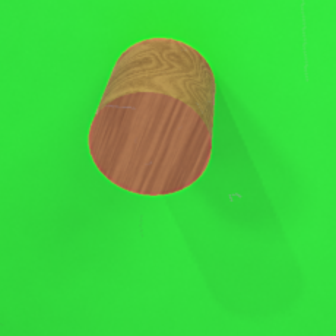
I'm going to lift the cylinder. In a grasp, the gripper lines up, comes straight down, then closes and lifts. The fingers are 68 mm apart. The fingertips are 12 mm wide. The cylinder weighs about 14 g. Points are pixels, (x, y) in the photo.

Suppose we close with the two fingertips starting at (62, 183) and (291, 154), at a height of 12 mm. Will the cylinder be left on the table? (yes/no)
yes
